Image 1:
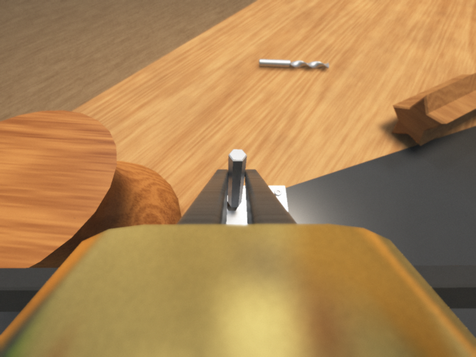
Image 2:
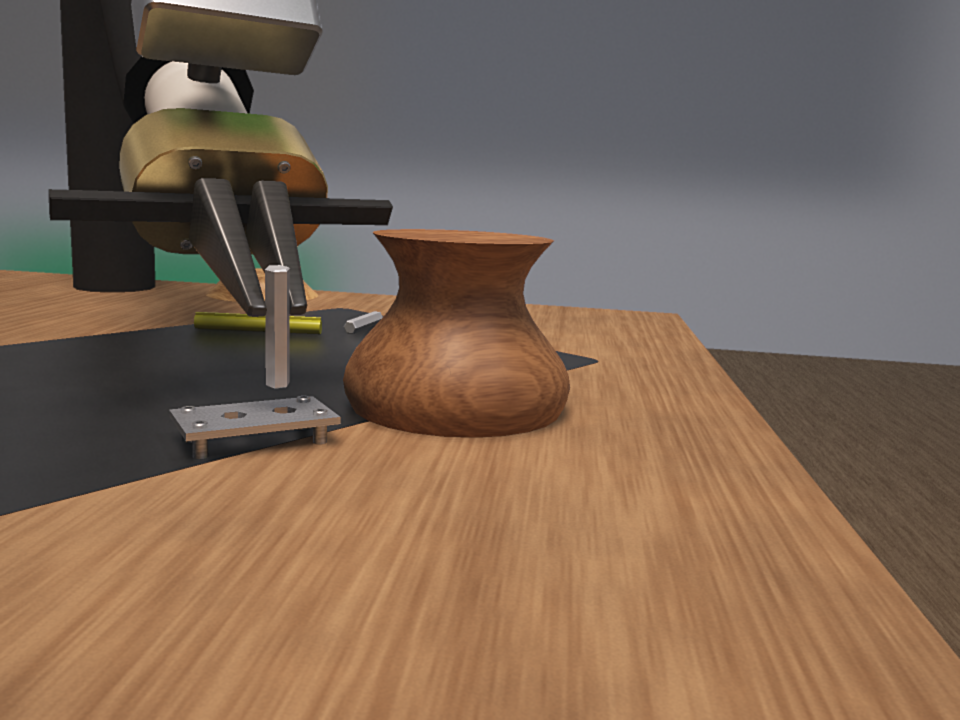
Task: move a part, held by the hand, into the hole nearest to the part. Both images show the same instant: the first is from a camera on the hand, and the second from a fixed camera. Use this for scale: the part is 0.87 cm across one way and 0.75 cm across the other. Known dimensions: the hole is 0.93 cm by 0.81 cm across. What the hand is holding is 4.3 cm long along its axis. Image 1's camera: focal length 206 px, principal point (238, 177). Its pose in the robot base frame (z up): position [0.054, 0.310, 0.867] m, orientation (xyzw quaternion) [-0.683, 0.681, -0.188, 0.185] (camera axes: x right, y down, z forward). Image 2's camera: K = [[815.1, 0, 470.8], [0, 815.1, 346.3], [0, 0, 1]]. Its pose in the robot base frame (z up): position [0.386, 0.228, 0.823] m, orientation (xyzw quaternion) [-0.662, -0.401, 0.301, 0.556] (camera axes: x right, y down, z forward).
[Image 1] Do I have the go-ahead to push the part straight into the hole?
No. Tilt the part's top 3 degrees left and 7 degrees to the near side, pivoting on its leading end. Move the part 2 mm left and 2 mm to the far side. Then push it straight in.
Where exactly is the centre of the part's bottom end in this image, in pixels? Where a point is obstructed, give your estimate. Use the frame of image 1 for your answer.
(234, 202)
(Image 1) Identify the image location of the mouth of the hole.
(232, 205)
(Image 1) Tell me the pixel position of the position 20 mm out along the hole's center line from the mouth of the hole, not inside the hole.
(231, 191)
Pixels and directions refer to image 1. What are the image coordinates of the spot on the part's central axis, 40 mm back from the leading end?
(237, 159)
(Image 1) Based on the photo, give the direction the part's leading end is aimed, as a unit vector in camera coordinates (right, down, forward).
[-0.05, 0.61, 0.79]
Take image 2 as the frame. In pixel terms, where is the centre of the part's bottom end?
(277, 384)
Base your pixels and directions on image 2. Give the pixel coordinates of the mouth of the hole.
(284, 410)
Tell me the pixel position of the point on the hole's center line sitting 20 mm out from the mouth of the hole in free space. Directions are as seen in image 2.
(284, 356)
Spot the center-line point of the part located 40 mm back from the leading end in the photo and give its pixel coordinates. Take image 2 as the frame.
(277, 276)
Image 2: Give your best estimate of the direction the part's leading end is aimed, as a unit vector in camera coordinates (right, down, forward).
[-0.07, 0.94, 0.32]
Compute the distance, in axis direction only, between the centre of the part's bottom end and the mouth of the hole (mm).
9 mm
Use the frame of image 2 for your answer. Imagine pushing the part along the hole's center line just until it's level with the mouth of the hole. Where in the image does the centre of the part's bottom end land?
(277, 409)
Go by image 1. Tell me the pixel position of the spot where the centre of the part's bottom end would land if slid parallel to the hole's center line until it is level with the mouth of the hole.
(234, 207)
